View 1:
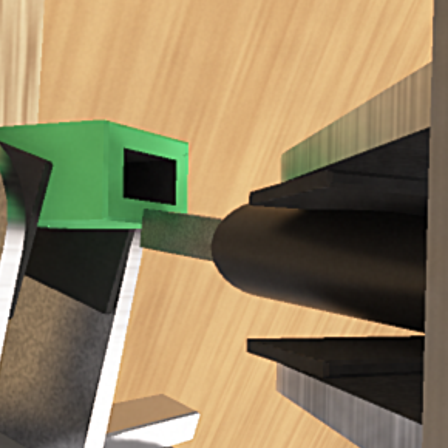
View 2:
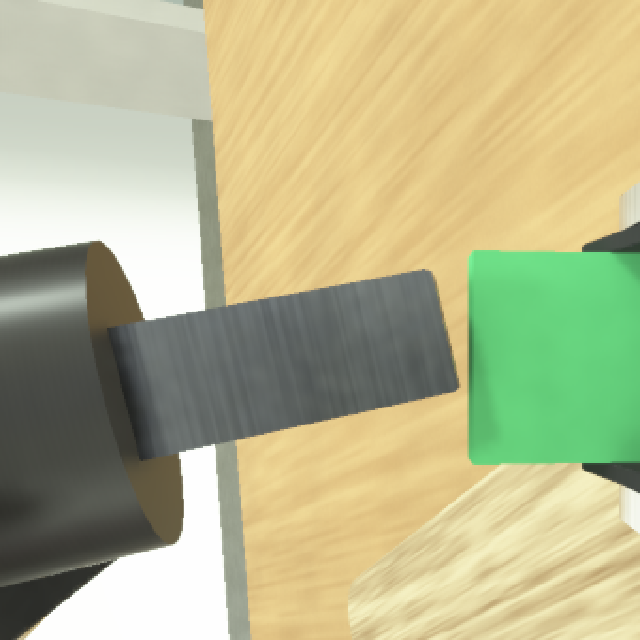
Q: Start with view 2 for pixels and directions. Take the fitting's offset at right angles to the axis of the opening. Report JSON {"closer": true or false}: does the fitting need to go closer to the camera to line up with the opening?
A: {"closer": false}
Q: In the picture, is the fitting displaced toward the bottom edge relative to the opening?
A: No
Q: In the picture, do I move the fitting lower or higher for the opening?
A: Move it lower in the picture.
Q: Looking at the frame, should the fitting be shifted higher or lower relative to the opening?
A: Lower
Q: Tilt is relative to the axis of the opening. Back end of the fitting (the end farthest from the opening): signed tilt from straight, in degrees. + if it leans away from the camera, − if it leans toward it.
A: -7°
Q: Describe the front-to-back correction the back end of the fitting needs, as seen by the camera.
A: Leaning away from the camera
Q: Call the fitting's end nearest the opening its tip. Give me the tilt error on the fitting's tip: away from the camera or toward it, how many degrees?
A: Away from the camera, 7°
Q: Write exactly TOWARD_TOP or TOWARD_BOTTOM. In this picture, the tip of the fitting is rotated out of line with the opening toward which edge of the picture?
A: TOWARD_TOP
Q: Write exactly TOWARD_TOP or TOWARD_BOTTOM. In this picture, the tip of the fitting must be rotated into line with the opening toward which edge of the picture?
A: TOWARD_BOTTOM
